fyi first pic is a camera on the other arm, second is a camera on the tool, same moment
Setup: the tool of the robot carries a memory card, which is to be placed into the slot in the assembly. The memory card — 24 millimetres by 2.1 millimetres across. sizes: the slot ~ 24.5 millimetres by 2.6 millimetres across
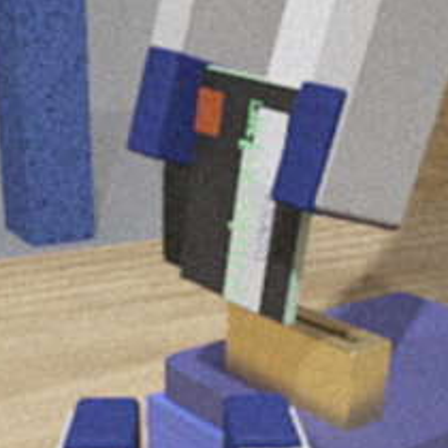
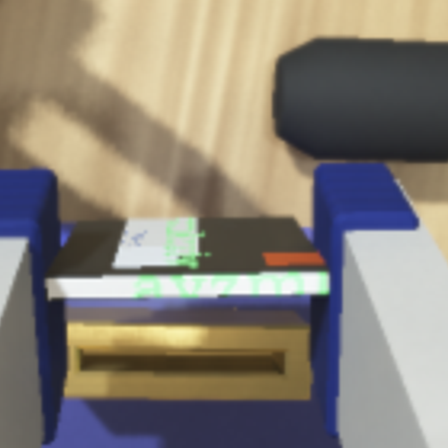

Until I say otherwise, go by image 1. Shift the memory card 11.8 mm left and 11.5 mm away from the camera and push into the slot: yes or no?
No. That move goes the wrong way. Tilt the memory card's back end 6° left, pivoting on its leading end. Twist it 3° clockwise, as seen from its back end. Move the memory card 11.8 mm right and 11.5 mm away from the camera. Then push it straight in.
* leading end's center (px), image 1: [233, 299]
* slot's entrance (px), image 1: [305, 319]
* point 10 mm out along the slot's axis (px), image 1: [310, 260]
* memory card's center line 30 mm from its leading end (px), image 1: [262, 94]
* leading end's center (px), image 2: [186, 227]
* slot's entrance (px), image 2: [182, 362]
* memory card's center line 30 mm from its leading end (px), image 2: [187, 281]
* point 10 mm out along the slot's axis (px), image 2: [187, 378]
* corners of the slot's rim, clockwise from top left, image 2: [79, 349], [285, 353], [284, 374], [79, 371]
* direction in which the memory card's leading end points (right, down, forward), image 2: [-0.04, -0.18, 0.98]
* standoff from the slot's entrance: 6.7 mm
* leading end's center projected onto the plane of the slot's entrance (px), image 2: [183, 223]
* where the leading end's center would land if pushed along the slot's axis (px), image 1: [232, 340]

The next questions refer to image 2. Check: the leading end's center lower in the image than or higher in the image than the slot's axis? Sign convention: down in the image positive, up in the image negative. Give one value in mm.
-16.5
